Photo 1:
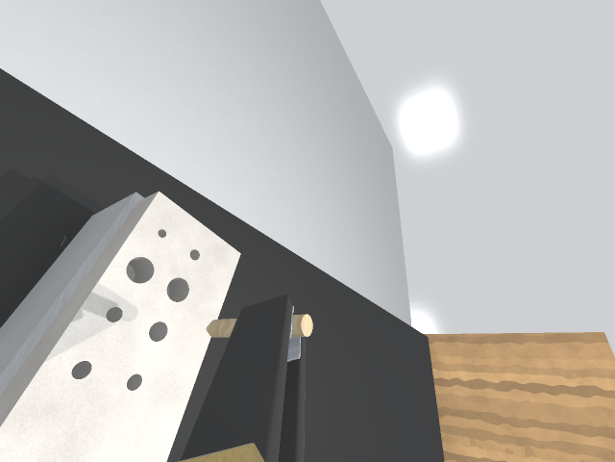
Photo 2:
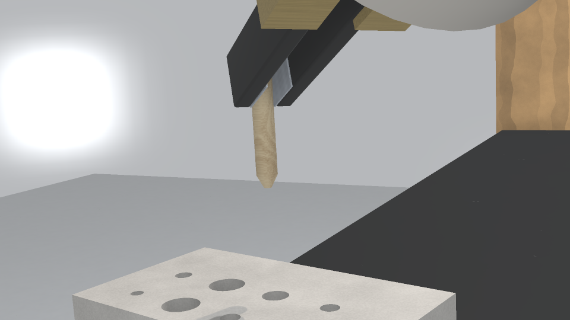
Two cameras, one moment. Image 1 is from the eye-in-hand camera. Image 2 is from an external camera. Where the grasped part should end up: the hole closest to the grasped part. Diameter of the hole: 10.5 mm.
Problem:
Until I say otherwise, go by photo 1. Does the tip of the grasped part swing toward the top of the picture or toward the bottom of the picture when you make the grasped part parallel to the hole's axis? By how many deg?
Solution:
0°
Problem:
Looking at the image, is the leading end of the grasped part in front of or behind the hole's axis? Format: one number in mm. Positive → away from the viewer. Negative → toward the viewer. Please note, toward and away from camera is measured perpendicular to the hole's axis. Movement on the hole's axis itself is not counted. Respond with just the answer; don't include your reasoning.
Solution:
0.6
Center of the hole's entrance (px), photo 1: [158, 331]
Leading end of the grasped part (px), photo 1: [208, 328]
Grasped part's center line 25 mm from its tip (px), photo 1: [245, 327]
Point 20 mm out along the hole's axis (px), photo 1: [180, 330]
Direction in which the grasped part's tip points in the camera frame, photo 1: [-0.84, 0.21, 0.51]
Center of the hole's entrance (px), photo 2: [275, 295]
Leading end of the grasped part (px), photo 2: [267, 187]
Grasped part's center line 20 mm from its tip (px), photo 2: [264, 134]
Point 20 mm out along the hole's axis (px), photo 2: [272, 245]
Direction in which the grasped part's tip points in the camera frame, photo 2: [0.06, 0.99, 0.16]
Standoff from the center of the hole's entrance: 42.2 mm
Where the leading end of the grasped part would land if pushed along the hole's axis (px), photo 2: [274, 295]
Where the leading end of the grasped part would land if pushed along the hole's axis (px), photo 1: [159, 330]
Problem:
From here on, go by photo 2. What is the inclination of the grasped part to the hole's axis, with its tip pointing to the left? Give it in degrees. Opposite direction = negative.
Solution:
0
